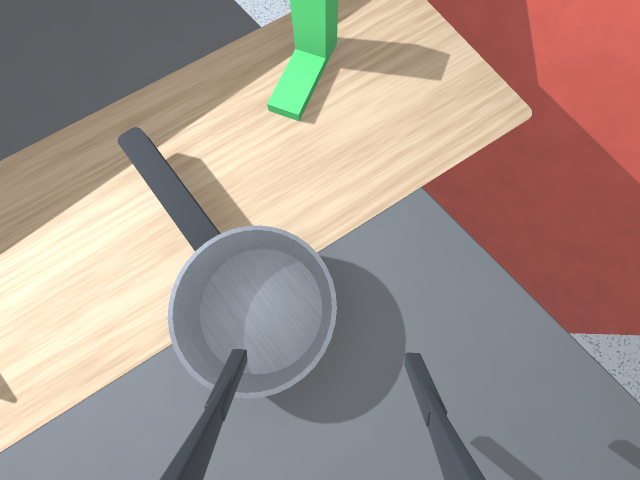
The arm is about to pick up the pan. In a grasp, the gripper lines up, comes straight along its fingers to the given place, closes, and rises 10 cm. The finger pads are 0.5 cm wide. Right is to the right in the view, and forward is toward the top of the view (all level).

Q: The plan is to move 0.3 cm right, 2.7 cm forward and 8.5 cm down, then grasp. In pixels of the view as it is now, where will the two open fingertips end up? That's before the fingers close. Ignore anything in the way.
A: (279, 309) and (380, 311)

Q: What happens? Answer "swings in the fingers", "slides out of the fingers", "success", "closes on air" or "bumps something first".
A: swings in the fingers

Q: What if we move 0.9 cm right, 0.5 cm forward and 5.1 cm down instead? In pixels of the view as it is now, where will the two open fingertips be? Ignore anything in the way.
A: (279, 340) and (399, 343)

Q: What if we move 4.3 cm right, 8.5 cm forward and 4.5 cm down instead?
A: (330, 223) and (442, 224)

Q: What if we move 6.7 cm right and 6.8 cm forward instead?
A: (374, 227) and (518, 229)

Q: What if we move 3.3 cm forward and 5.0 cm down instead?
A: (267, 298) and (383, 300)
